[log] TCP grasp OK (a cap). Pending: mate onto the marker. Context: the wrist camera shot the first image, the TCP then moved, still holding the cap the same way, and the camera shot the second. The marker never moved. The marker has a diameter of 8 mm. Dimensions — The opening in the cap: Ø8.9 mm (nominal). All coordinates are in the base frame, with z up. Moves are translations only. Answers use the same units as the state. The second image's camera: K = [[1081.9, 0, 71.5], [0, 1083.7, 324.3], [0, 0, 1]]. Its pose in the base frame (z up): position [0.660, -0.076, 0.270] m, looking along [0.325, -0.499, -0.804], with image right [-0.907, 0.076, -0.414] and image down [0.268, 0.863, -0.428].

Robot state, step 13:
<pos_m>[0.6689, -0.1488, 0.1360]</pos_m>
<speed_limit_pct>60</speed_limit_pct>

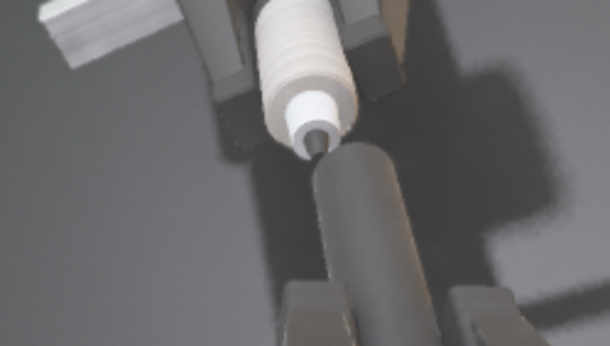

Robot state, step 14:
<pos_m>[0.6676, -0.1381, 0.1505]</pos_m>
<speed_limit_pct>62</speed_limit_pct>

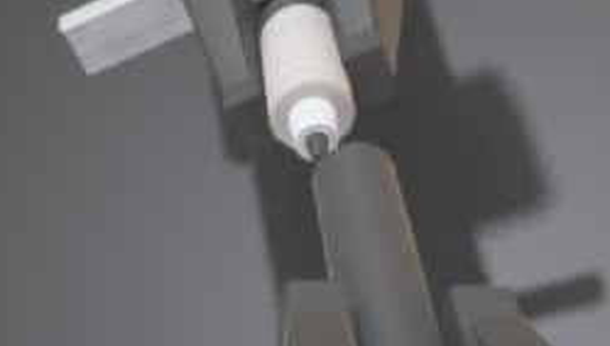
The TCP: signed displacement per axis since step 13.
[-0.0013, 0.0107, 0.0145]
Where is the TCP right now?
[0.6676, -0.1381, 0.1505]
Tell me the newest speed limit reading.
62%
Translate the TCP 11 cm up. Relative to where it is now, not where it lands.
[0.0000, 0.0000, 0.1100]
